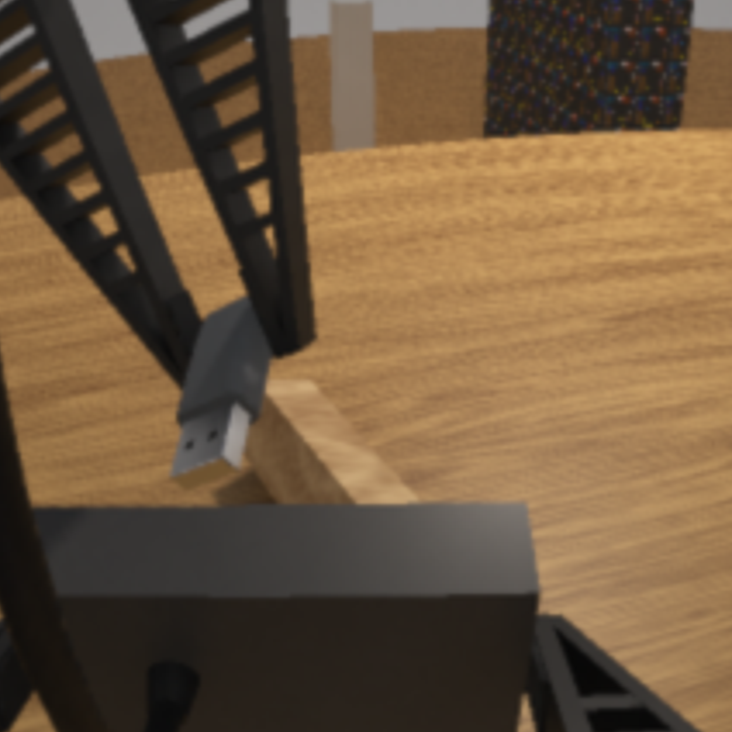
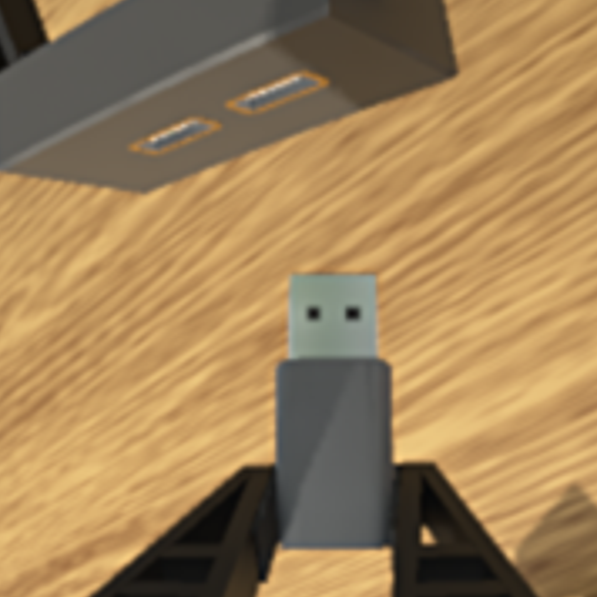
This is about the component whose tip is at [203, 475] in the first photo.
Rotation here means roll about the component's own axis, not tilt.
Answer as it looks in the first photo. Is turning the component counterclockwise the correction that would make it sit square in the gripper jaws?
No
